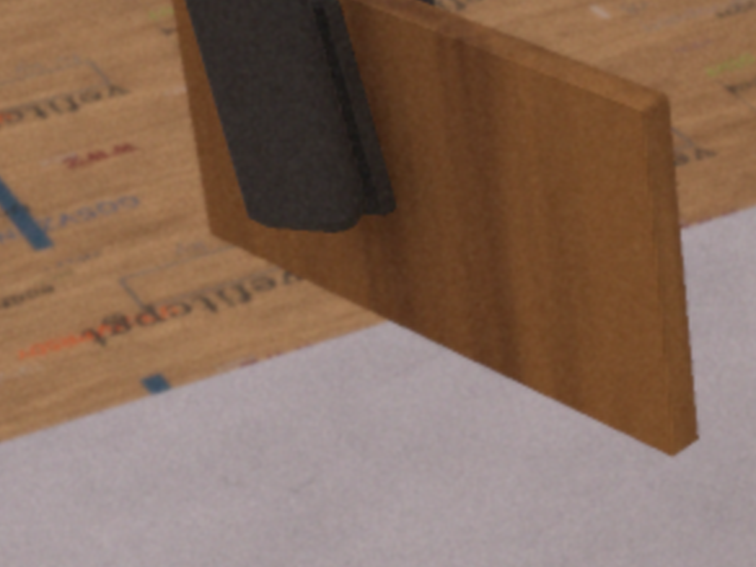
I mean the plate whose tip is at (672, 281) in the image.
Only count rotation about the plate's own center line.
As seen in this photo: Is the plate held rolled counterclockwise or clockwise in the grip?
counterclockwise

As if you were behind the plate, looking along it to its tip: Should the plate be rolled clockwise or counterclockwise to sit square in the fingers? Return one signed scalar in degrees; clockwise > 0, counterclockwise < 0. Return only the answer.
-3
